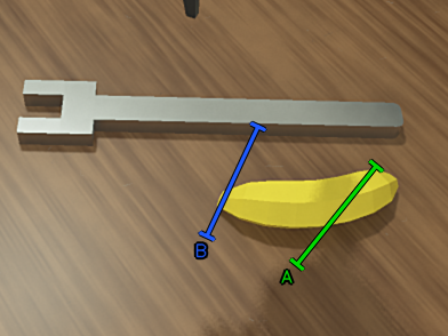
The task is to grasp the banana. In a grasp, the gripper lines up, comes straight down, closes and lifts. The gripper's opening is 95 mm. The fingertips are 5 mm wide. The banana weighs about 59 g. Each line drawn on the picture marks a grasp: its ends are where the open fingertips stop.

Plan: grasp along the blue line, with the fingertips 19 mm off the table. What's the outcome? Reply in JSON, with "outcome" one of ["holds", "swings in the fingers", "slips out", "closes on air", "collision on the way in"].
{"outcome": "closes on air"}
